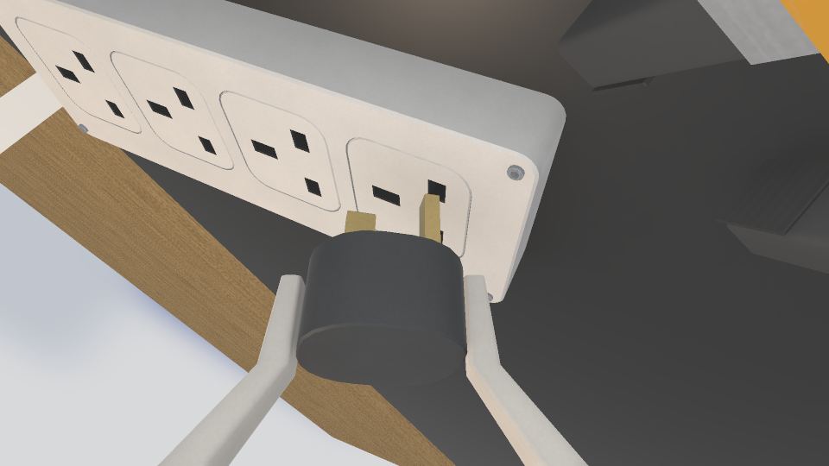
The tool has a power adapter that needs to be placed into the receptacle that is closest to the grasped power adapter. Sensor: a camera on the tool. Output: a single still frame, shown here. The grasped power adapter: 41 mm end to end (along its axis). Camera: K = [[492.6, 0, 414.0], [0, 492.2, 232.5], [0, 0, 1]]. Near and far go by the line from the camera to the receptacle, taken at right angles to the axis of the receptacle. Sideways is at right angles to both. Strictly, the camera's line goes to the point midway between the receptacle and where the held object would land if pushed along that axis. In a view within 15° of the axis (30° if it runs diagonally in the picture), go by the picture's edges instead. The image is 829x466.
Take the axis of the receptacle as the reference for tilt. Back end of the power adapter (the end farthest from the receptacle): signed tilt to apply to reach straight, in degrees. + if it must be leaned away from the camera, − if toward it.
10°
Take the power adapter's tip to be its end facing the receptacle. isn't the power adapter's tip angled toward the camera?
no
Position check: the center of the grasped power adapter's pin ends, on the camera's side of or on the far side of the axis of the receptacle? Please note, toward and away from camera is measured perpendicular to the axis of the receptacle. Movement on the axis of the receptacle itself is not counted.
Camera's side
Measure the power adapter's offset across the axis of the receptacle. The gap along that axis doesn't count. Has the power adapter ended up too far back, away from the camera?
No
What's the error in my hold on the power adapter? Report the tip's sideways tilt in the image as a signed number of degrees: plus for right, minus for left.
-24°
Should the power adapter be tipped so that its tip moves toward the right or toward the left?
Its tip should move toward the right.
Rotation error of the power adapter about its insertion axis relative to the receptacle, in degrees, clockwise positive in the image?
+14
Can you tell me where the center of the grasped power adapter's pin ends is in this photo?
(387, 219)
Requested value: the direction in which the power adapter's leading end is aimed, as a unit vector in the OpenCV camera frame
[0.01, -0.82, 0.57]
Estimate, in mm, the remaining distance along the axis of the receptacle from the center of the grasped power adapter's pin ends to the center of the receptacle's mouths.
12.0 mm
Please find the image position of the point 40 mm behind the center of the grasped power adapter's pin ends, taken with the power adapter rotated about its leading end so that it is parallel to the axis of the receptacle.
(309, 338)
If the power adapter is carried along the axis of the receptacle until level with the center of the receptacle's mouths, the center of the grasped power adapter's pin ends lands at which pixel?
(406, 189)
